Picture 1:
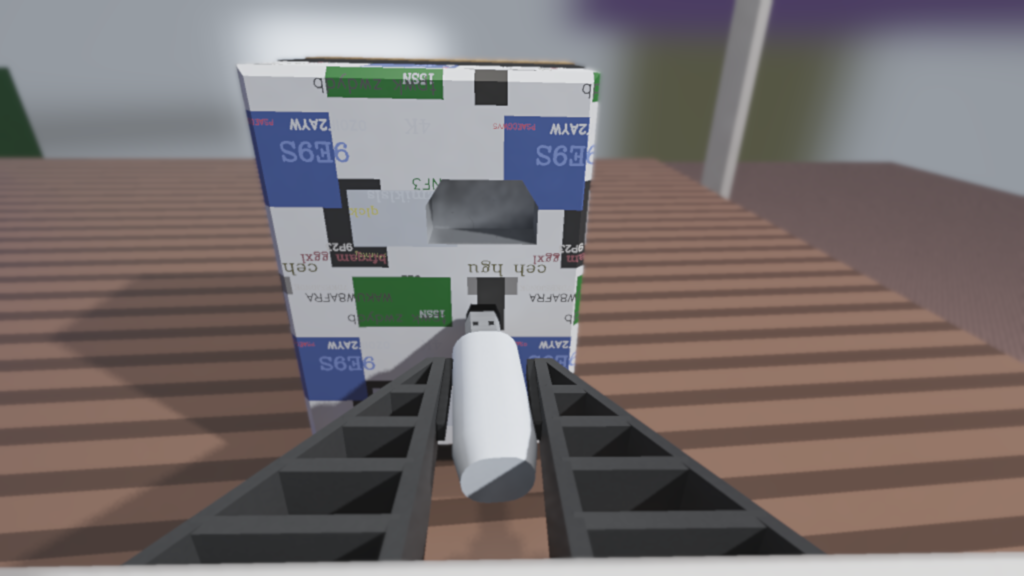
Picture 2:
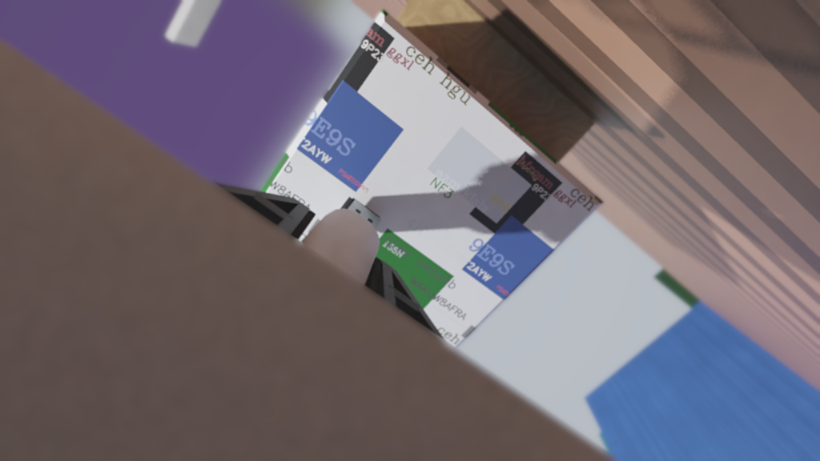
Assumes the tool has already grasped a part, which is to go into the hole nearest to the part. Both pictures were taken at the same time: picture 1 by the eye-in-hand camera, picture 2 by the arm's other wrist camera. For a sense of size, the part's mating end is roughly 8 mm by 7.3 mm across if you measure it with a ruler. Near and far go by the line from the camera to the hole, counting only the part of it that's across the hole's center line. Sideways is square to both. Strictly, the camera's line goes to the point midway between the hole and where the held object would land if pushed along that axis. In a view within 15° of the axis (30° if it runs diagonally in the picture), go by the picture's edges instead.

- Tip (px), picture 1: [481, 324]
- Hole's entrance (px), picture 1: [483, 317]
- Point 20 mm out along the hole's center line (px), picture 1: [481, 367]
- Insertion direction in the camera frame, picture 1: [-0.04, -0.43, 0.90]
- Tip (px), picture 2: [359, 219]
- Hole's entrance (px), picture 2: [358, 218]
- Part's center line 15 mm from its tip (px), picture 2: [346, 241]
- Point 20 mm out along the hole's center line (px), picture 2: [345, 251]
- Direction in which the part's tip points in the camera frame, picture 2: [0.06, -0.31, 0.95]
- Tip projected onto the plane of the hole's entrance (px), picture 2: [360, 217]
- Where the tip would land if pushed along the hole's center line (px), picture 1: [482, 320]
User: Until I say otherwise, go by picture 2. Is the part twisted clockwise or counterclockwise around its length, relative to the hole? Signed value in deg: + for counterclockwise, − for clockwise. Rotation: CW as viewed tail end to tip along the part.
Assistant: -1
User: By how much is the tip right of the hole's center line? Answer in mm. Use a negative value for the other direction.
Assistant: +0.4
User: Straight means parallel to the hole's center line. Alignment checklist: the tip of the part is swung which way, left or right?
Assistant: right
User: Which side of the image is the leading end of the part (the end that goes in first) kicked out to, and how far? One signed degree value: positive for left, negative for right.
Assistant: -4°
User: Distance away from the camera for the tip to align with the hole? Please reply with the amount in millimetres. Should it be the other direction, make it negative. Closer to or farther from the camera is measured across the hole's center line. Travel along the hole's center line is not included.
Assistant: +0.6
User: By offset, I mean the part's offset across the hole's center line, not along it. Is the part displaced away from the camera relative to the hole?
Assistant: No
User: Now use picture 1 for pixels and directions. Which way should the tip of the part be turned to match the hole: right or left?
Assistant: Right
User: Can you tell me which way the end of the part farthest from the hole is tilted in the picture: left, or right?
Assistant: Right
